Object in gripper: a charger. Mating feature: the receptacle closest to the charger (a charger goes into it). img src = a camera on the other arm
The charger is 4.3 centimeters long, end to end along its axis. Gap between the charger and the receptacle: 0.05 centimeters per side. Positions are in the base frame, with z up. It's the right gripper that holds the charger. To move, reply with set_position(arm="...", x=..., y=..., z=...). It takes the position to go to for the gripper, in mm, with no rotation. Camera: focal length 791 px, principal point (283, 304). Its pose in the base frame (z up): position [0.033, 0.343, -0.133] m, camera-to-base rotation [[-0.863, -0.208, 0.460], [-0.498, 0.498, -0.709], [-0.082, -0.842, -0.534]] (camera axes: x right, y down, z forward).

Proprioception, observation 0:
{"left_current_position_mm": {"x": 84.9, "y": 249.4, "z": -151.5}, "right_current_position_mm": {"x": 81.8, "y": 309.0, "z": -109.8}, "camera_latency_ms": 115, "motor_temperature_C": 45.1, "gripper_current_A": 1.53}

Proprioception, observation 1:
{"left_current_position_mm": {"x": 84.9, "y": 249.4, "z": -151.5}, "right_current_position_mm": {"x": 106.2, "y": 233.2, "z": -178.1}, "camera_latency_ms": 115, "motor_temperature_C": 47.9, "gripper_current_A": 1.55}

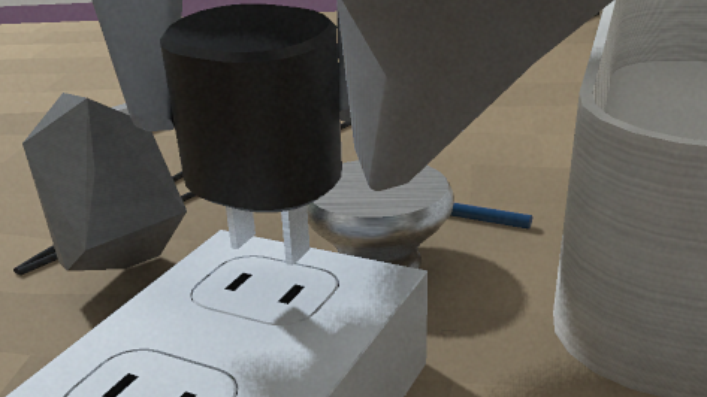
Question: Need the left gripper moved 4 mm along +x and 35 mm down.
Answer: set_position(arm="left", x=88.9, y=249.4, z=-186.5)
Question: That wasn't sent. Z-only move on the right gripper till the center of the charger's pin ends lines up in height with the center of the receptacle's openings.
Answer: set_position(arm="right", x=106.2, y=233.2, z=-188.4)
